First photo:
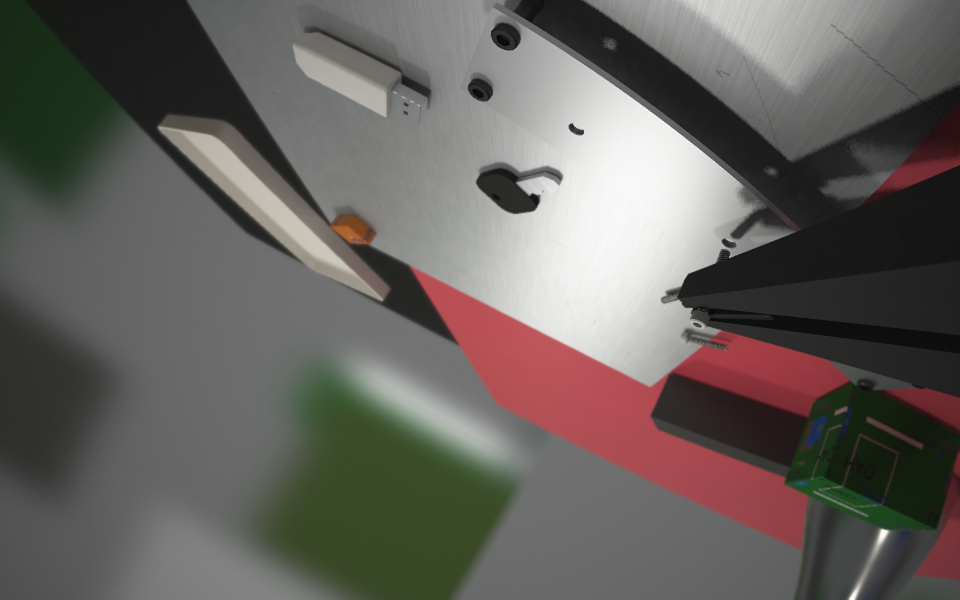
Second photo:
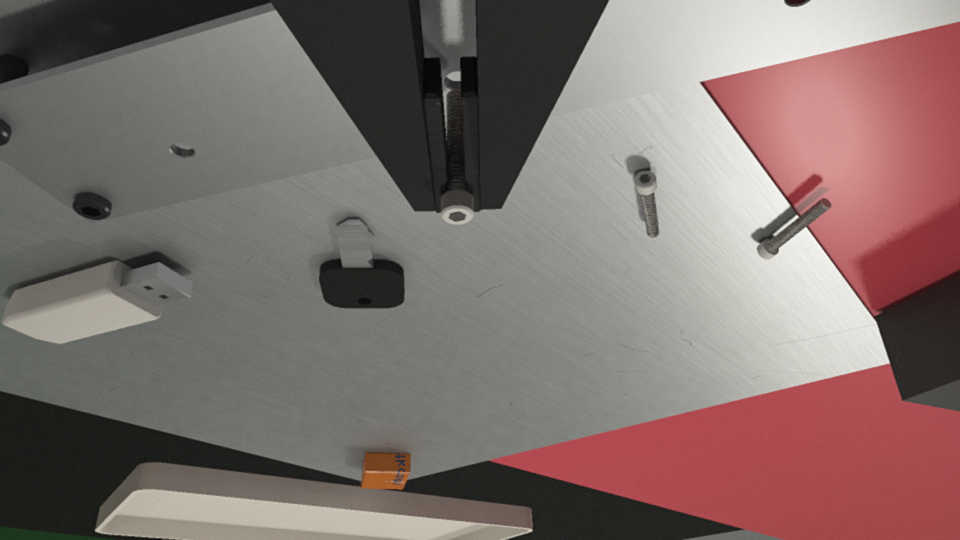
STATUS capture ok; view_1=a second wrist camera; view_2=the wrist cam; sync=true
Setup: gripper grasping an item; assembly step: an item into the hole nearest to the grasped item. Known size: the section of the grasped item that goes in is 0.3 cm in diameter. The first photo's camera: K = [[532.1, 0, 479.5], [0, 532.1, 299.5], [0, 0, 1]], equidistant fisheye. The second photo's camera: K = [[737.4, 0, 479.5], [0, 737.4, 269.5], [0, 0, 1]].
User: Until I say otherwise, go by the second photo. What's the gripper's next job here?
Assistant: It's lined up and straight, so slide it straight in.
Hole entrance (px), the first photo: (728, 243)
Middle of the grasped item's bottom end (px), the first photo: (725, 251)
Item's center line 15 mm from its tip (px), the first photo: (707, 298)
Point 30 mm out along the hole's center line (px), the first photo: (691, 340)
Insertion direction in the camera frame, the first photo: [0.49, -0.83, 0.26]
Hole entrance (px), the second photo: (457, 81)
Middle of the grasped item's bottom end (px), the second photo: (455, 95)
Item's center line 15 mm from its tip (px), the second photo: (456, 172)
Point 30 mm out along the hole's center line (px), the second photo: (460, 242)
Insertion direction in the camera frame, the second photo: [-0.03, -0.87, 0.50]
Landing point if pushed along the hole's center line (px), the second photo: (455, 81)
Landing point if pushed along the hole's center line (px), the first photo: (728, 242)
